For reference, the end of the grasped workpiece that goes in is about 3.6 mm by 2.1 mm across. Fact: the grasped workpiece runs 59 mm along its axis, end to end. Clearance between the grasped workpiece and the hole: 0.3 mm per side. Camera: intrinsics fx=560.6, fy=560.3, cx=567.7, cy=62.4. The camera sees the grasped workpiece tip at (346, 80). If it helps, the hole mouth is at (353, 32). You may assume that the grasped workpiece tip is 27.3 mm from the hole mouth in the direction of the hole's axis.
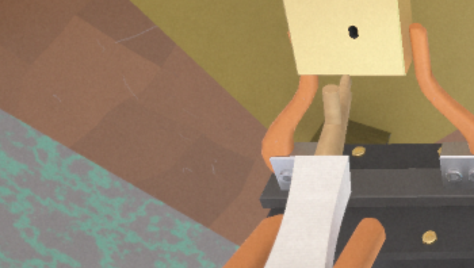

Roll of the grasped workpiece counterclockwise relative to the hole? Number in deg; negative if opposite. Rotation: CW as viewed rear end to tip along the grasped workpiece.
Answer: -6
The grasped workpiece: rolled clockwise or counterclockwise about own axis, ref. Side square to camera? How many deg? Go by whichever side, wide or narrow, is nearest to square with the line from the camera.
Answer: Counterclockwise, 13°
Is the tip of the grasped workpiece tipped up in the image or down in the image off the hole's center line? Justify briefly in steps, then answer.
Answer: Tip at (346, 80)
50 mm back along its center line: (303, 260)
If it were straight, that would be at (252, 232)
The difference has a component of 34.9 px down in the image
At about 4.9 px/mm, that's 34.9 / 4.9 = 7.1 mm
Its rear end leans asin(7.1 / 50) = 8° that way, so its tip points up in the image
Answer: Up
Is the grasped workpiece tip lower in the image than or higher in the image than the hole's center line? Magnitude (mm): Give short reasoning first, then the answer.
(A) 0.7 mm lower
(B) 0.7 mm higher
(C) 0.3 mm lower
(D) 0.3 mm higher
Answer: Tip at (346, 80), hole at (353, 32)
Gap along the axis ≈ 27.3 mm
Pushed straight in, it lands at (375, 33)
Its miss has a component of 2.3 px down in the image
Scale that way ≈ 3.35 px/mm
Offset = 2.3 / 3.35 = 0.7 mm
Answer: A
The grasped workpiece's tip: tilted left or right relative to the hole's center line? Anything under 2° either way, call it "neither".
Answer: Left
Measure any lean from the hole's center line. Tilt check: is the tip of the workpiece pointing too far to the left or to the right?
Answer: left
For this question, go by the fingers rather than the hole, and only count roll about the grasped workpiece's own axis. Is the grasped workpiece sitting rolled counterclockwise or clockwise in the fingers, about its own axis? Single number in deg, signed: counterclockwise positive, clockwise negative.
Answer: -8
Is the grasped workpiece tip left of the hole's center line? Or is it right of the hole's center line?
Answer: Right
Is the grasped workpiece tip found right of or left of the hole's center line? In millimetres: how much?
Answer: Right, 5.9 mm
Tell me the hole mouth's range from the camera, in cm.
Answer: 16.7 cm
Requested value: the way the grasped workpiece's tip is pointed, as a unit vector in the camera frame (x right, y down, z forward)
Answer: [-0.18, -0.56, 0.81]
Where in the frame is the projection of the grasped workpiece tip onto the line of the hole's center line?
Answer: (320, 78)
